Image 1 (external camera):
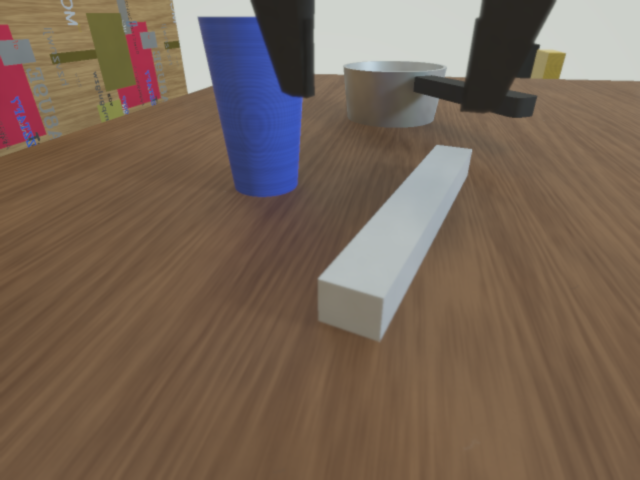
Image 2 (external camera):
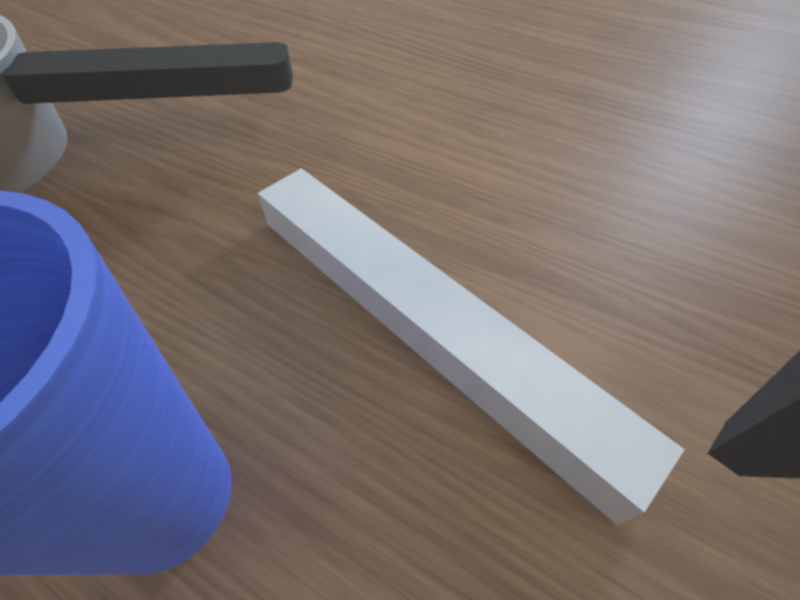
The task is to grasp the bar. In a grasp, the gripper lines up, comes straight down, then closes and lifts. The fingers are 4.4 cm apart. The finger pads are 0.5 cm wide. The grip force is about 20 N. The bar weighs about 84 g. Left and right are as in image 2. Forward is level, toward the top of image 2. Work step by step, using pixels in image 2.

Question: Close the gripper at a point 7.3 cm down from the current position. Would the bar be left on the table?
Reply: Open fingertips: [595, 515] and [663, 417]
Their height above the table: 0.8 cm
Way in: clear.
The fingers overlap it by 1.2 cm from their tips.
Width at the pads: 2.4 cm
Once gripped, the pads press on it head-on.
Weight: about 84 g
Center of mass: [427, 310], 8.7 cm horizontally from the middle of where it's gripped
The pads can hold that.
Answer: No.
